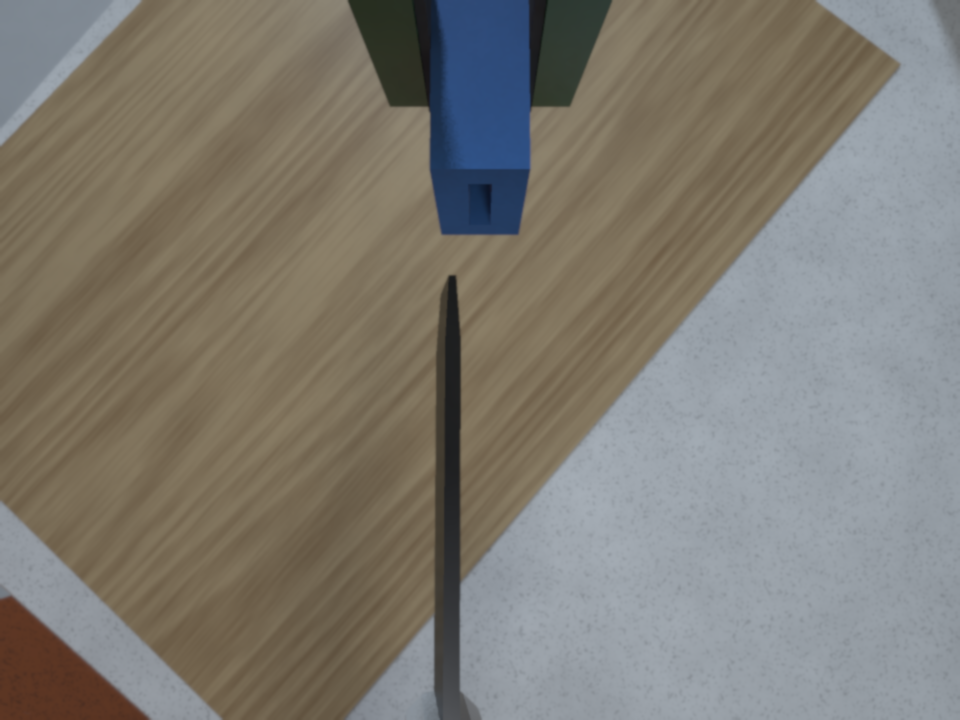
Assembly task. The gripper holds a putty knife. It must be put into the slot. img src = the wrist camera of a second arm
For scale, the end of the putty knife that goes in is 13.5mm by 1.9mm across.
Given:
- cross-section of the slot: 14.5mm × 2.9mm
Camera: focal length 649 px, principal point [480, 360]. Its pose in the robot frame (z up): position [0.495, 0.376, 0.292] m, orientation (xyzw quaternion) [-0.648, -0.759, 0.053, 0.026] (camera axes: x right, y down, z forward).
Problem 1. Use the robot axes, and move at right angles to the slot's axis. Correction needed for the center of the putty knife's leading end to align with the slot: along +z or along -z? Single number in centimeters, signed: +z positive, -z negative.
0.0
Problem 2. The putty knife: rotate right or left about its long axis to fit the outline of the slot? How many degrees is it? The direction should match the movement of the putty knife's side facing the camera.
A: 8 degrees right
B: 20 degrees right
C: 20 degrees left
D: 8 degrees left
D
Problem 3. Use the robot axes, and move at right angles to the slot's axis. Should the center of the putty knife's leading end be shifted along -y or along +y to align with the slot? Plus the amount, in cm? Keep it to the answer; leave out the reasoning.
+y, 0.4 cm
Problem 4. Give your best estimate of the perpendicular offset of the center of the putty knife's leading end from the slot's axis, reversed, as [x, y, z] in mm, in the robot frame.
[-0.7, 4.1, -0.3]
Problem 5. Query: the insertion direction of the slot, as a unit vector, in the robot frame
[-0.99, -0.16, -0.02]
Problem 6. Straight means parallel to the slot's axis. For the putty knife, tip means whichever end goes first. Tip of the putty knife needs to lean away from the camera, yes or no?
Yes
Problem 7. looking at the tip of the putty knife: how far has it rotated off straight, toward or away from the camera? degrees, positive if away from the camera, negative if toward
-2°
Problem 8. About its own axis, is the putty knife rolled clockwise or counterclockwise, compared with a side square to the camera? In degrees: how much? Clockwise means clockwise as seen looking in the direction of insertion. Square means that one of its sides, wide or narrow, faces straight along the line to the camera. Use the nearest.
Clockwise, 5 degrees
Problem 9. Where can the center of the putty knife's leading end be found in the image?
[447, 285]
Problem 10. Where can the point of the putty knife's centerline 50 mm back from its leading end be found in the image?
[445, 689]
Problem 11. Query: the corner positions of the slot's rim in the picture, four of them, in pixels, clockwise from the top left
[467, 184], [492, 184], [490, 225], [469, 225]
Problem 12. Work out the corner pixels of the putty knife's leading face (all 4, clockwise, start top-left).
[448, 274], [456, 275], [447, 294], [440, 294]
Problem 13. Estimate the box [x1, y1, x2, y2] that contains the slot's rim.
[467, 184, 492, 225]
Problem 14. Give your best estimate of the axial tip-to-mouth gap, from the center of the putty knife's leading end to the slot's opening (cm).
1.1 cm
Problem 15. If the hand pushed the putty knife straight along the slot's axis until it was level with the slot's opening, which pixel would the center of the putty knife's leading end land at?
[448, 205]
